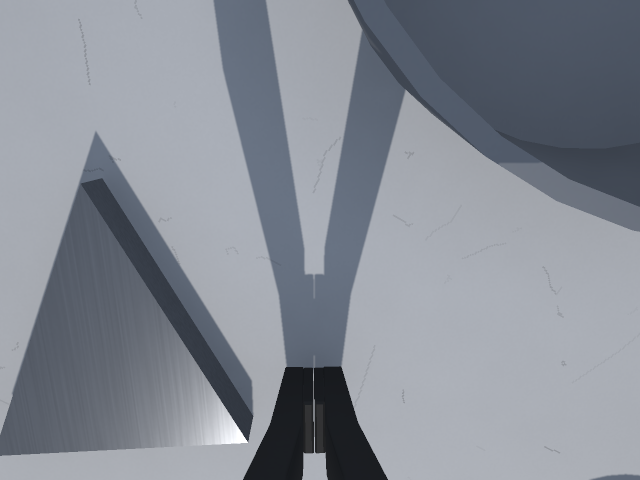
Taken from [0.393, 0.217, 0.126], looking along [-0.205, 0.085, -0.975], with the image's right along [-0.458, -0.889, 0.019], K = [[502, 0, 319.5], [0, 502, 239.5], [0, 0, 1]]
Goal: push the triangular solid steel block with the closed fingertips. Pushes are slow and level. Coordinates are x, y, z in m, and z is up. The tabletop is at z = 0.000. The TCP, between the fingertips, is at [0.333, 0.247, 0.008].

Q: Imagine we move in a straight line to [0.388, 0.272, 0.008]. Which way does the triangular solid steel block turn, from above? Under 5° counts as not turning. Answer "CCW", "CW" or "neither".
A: CCW

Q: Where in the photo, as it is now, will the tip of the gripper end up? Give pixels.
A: [116, 251]

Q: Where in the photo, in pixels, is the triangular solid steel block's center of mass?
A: [117, 357]

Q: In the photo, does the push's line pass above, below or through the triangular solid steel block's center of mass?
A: Above it
